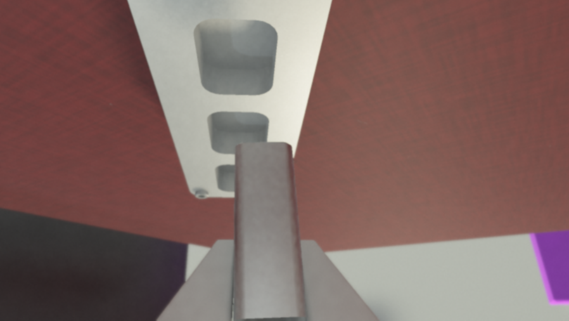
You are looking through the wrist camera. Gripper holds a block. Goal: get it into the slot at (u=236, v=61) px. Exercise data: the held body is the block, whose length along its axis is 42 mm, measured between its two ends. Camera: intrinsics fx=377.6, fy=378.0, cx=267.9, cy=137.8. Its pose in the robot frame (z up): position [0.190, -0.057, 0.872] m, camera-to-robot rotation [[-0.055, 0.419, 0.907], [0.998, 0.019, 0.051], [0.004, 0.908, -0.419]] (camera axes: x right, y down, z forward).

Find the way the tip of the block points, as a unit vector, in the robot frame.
[0.15, -0.03, -0.99]

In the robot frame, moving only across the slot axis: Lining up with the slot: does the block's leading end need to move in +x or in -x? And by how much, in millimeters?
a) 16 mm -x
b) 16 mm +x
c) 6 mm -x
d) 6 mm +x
a

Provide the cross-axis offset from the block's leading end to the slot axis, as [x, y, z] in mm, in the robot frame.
[-15.9, -7.5, -1.5]

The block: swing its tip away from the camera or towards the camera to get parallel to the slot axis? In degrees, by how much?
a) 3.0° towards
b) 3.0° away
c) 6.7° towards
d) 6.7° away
a

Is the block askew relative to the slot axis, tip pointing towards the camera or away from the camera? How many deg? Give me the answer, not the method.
3.0° away

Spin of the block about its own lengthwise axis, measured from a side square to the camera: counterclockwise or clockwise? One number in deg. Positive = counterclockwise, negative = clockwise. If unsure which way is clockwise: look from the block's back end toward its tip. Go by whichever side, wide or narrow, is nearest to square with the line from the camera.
-3.3

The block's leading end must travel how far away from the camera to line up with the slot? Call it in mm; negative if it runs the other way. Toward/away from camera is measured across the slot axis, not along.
-16

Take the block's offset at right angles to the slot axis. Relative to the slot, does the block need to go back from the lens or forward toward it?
Forward toward the lens, 16 mm.

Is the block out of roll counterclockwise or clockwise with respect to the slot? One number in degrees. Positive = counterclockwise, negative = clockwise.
0.0
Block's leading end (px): (262, 163)
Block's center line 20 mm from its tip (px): (264, 233)
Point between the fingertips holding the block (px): (265, 248)
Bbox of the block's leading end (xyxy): [238, 141, 289, 181]
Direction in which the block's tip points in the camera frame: [-0.04, -0.84, 0.55]
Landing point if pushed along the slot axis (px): (262, 97)
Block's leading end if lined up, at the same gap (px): (233, 132)
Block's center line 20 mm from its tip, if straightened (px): (262, 234)
